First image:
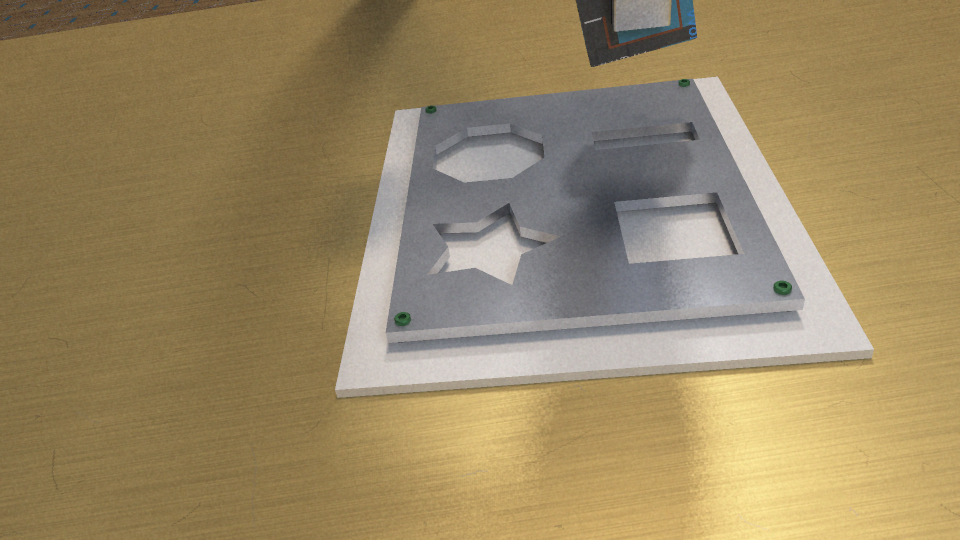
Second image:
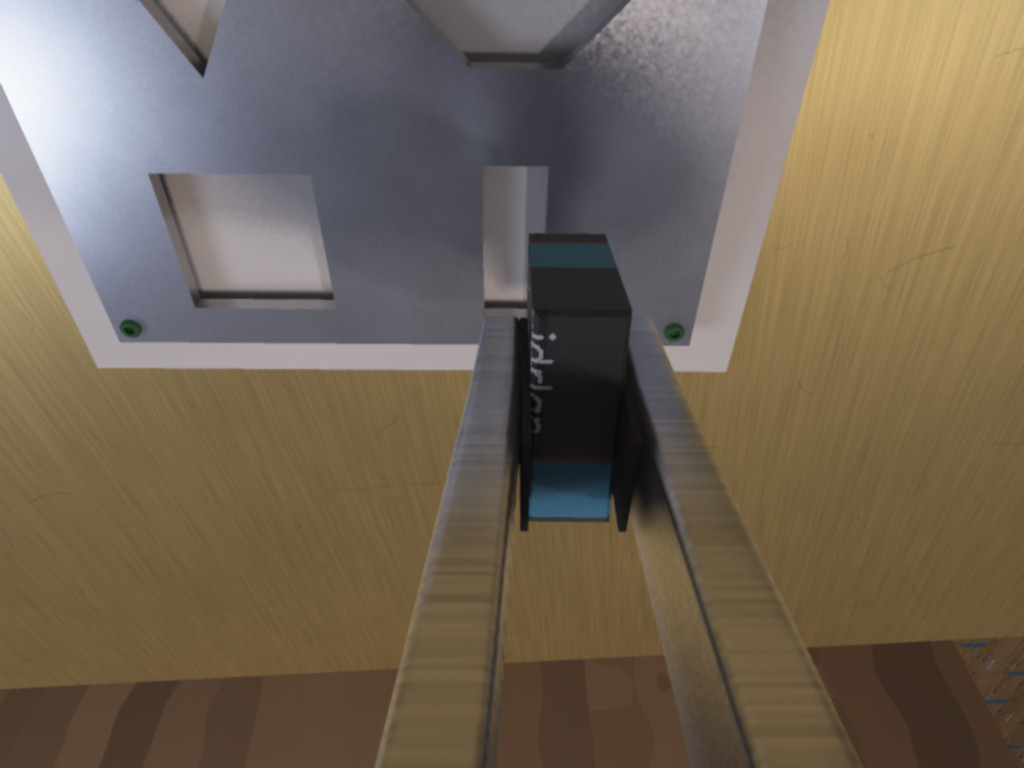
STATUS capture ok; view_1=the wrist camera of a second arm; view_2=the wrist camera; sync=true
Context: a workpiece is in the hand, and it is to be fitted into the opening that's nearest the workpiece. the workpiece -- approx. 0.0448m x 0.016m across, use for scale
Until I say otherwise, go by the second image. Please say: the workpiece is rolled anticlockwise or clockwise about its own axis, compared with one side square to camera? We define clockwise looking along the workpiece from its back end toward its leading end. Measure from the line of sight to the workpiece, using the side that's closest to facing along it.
clockwise
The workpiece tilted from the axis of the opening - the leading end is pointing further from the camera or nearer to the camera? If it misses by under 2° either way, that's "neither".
further
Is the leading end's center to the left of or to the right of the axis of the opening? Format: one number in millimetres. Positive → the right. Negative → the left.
11
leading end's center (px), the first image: (640, 46)
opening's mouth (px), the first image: (644, 135)
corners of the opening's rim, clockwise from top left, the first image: (591, 132), (692, 122), (700, 139), (595, 149)
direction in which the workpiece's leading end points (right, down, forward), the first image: [0.29, 0.75, 0.60]
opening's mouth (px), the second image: (513, 248)
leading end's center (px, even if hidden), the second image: (561, 328)
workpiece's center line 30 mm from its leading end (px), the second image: (570, 399)
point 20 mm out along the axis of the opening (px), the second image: (514, 289)
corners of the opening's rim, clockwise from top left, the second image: (481, 165), (548, 166), (541, 318), (484, 317)
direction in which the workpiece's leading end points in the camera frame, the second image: [0.00, -0.51, 0.86]
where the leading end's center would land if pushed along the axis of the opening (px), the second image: (553, 246)
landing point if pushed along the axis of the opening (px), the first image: (639, 124)
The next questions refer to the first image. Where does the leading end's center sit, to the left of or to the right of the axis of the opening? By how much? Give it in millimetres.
left, 2 mm
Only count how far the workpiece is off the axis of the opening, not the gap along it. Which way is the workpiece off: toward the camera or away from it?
Away from the camera, 10 mm.
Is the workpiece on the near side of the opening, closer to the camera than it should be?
No
